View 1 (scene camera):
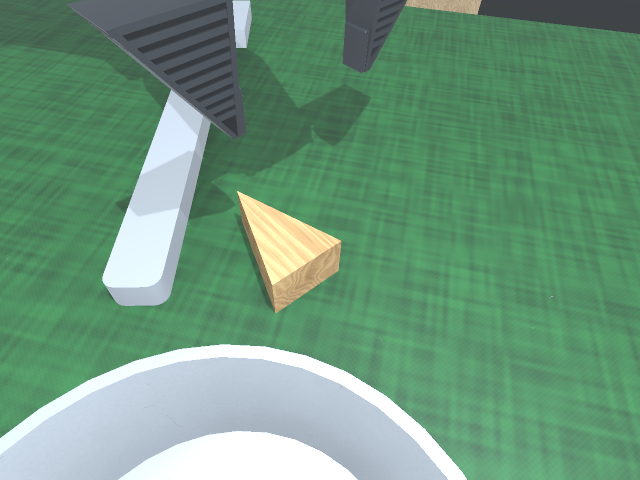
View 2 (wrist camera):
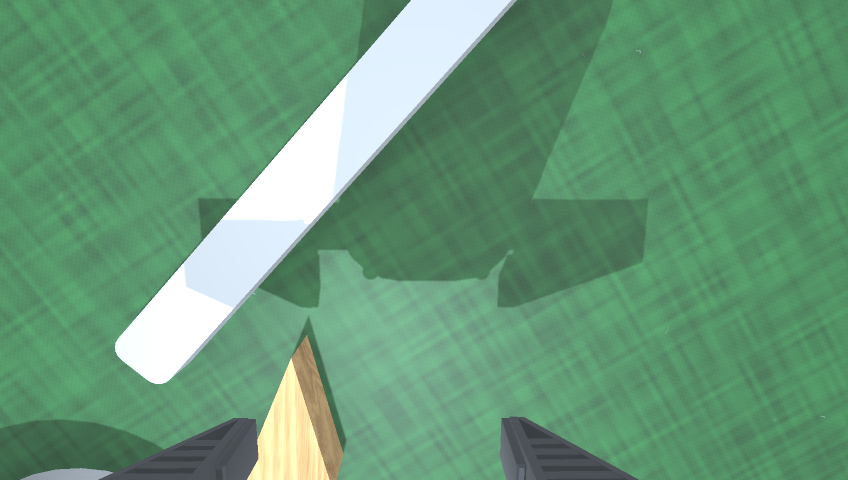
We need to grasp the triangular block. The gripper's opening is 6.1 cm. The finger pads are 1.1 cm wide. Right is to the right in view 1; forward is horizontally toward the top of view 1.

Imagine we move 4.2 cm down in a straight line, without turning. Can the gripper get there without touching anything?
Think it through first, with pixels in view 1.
Path of the gripper's tip: [299, 95] to [300, 175]
Height above the table: 5.4 cm to 1.2 cm
After 3.5 cm, a finger hits the triangular block at [248, 196].
Answer: No.
